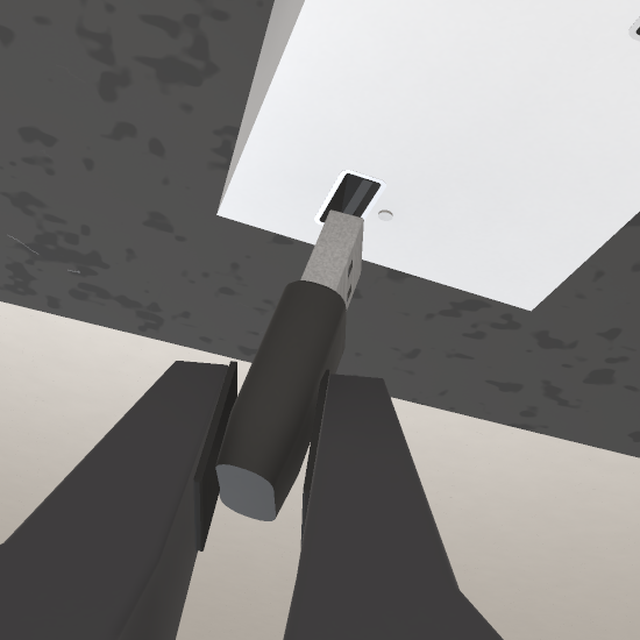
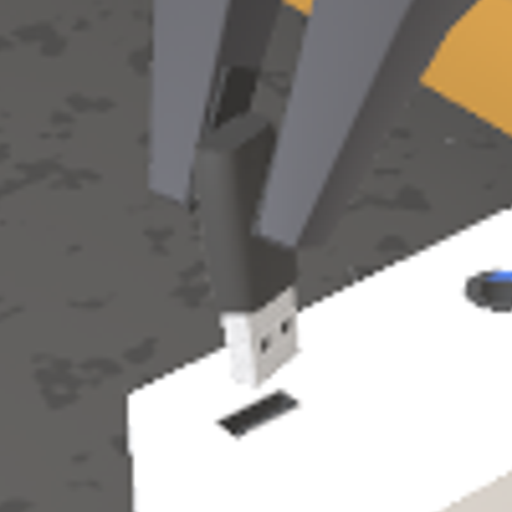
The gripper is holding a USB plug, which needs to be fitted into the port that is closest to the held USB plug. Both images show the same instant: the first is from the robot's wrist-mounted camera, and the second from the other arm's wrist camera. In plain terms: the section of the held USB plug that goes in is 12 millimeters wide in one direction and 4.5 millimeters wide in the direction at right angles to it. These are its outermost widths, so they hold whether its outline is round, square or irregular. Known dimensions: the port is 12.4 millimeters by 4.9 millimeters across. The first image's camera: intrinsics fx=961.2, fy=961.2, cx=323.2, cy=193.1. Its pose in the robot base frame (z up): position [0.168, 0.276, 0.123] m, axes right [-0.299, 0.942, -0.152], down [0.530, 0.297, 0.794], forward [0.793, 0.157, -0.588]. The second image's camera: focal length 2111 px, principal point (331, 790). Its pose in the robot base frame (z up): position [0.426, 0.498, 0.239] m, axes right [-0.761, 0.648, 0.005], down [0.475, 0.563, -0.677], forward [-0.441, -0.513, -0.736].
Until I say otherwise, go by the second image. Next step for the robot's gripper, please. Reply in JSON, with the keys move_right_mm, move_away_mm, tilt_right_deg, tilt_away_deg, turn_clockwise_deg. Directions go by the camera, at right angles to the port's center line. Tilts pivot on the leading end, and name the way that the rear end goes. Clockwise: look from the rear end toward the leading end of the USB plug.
{"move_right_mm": -1.4, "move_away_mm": -1.0, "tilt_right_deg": 6, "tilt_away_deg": -8, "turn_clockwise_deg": 18}
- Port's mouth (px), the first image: (349, 202)
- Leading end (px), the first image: (346, 241)
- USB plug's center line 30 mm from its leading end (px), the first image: (264, 448)
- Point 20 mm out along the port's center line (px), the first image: (326, 333)
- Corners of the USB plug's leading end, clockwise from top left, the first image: (330, 208), (364, 217), (361, 273), (329, 264)
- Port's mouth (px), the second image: (259, 413)
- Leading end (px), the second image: (267, 368)
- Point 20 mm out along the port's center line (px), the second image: (256, 298)
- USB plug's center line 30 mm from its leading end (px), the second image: (239, 171)
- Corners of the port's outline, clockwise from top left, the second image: (215, 422), (280, 389), (302, 404), (236, 438)
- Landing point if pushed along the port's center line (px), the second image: (268, 409)
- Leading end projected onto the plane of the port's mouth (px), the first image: (353, 196)
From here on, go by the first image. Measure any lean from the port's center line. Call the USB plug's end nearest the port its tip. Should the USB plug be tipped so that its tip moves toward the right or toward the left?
Its tip should move toward the left.
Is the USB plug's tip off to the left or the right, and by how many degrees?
The right, 10°
